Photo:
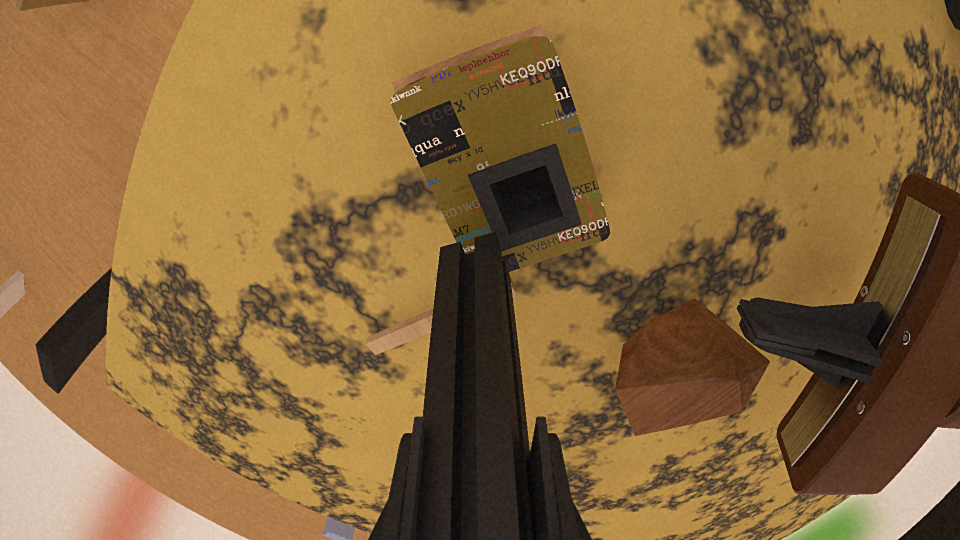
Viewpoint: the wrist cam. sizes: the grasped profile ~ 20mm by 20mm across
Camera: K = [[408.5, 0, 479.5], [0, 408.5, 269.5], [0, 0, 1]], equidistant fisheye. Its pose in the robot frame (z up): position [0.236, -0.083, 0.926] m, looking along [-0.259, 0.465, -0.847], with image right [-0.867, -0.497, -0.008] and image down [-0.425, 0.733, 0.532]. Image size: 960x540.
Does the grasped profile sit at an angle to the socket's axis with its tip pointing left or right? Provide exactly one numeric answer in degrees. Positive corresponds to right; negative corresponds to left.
-1

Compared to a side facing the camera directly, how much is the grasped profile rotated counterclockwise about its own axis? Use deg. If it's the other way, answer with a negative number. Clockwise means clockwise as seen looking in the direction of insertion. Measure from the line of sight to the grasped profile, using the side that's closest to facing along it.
17

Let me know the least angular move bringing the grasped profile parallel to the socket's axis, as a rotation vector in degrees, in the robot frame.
[3, 3, 0]

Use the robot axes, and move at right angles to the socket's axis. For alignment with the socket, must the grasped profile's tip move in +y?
No

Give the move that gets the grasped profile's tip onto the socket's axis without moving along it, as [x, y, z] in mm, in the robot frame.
[-4.5, -27.7, 0.0]

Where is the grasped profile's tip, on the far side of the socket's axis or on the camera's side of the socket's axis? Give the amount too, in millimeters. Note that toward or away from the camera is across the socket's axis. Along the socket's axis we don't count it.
Far side, 19.9 mm

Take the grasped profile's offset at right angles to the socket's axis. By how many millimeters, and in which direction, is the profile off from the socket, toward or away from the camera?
19.9 mm away from the camera

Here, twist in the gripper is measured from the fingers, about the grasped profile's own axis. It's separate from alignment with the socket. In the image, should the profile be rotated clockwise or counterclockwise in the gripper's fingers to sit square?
clockwise

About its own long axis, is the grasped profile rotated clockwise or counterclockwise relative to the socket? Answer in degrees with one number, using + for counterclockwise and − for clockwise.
-4

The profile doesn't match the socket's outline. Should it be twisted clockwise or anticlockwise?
anticlockwise

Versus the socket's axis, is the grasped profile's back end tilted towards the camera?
No

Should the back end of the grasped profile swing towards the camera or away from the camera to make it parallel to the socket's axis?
Towards

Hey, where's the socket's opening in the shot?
(527, 200)

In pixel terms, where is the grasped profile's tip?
(476, 262)

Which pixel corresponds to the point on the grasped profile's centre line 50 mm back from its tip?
(477, 370)

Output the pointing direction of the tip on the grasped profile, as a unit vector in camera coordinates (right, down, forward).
[-0.02, -0.59, 0.81]

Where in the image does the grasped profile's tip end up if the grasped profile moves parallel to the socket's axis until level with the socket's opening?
(476, 254)

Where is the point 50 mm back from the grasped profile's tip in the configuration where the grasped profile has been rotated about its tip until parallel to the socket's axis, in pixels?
(473, 361)
